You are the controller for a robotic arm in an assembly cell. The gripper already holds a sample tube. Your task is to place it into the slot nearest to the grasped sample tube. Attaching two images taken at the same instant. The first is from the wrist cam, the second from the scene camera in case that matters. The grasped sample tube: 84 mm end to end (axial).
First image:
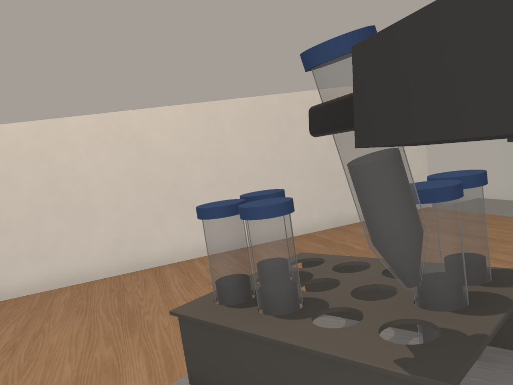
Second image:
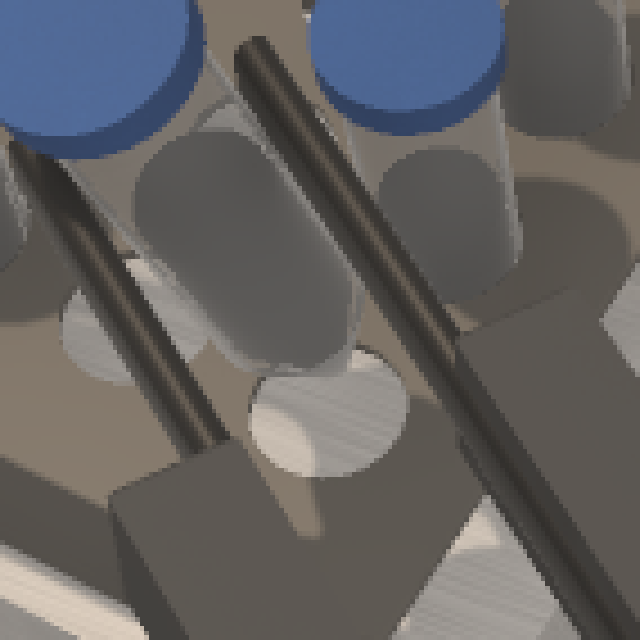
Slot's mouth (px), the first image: [408, 330]
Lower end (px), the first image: [412, 287]
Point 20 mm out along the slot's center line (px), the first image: [402, 275]
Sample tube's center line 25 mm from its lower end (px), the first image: [391, 218]
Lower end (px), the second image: [331, 359]
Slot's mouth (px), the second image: [328, 407]
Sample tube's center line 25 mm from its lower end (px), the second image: [266, 275]
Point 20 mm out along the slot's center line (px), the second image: [306, 327]
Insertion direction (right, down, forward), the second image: [-0.03, 0.49, 0.87]
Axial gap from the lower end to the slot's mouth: 17 mm
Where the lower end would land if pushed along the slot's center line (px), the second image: [349, 425]
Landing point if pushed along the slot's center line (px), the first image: [418, 334]
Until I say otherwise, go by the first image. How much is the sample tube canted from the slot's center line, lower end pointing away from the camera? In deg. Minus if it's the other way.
7
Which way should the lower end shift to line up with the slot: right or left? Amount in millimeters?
3 mm left
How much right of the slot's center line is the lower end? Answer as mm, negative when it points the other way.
3
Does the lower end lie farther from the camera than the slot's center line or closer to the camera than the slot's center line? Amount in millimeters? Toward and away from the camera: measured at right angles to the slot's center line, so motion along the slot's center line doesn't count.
3 mm closer
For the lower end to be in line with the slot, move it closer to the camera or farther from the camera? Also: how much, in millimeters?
3 mm farther
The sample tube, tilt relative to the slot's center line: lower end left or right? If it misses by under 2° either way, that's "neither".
Right
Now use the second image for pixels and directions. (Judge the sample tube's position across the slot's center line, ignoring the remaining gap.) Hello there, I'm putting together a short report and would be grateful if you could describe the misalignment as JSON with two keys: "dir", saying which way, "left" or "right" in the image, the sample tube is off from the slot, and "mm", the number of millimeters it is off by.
{"dir": "right", "mm": 2}
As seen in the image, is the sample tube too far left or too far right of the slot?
Too far right
